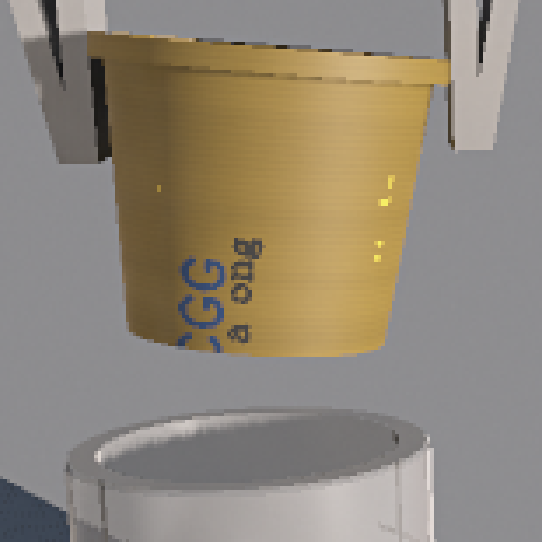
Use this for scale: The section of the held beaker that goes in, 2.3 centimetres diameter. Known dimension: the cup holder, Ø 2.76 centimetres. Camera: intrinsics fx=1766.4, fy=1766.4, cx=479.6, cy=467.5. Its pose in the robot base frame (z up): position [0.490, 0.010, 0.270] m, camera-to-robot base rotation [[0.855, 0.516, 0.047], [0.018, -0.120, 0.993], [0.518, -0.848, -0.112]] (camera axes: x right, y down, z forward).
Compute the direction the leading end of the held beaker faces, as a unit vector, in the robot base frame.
[0.44, 0.11, -0.89]
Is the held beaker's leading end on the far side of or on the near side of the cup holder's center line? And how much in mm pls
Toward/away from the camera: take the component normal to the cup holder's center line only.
near side, 1 mm
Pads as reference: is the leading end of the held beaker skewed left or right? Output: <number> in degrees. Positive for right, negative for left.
-6
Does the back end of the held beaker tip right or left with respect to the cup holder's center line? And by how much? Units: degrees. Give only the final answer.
right, 6°
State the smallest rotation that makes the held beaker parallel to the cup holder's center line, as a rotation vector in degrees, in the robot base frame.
[1, -6, 0]
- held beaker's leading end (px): [257, 333]
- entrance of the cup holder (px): [249, 444]
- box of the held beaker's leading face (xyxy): [128, 312, 384, 357]
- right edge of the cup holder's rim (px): [398, 435]
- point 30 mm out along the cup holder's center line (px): [227, 112]
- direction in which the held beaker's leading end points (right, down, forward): [-0.08, 0.97, 0.23]
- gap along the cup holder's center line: 10 mm
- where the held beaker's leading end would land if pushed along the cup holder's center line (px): [264, 445]
